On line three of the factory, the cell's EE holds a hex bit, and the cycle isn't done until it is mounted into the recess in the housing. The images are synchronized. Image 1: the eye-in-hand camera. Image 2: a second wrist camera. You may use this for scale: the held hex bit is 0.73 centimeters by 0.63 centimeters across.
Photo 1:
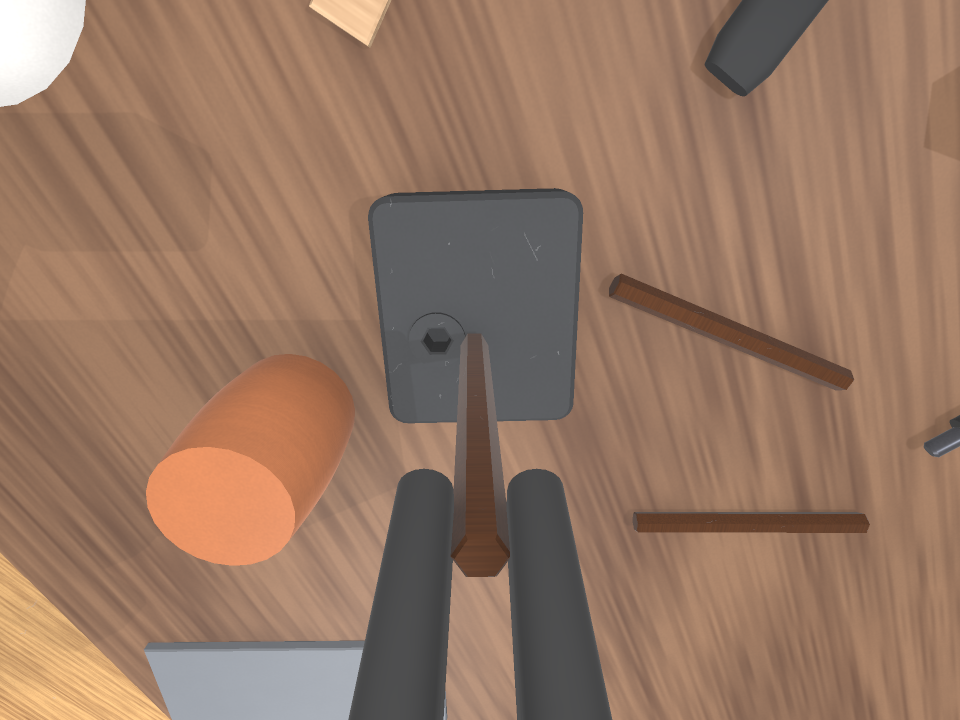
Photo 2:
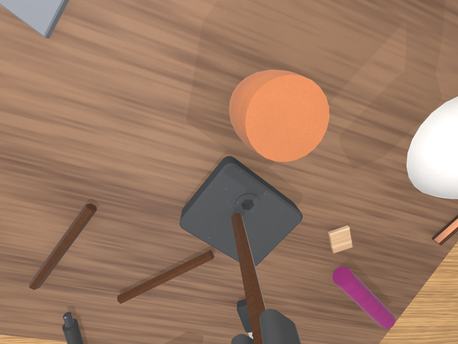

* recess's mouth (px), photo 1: (437, 341)
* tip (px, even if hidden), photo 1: (474, 344)
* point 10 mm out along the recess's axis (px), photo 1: (433, 354)
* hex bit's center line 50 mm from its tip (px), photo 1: (477, 436)
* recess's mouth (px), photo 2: (248, 205)
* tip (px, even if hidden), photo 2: (236, 217)
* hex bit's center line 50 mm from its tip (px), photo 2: (252, 285)
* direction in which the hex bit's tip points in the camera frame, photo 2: [-0.10, -0.40, 0.91]
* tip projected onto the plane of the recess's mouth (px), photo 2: (236, 216)
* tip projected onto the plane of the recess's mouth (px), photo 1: (474, 343)

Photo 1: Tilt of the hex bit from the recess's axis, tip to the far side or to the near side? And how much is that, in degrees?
far side, 2°

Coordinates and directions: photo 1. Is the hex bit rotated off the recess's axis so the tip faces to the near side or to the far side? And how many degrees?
far side, 2°

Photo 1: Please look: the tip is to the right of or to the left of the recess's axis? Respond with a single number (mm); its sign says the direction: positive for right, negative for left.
10

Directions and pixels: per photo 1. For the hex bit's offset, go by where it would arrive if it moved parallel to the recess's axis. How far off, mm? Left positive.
-10 mm

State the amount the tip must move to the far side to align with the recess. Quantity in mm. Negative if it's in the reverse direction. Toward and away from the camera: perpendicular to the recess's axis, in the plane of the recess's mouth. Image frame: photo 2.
-5

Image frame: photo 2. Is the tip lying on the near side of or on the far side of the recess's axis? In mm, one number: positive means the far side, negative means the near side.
5
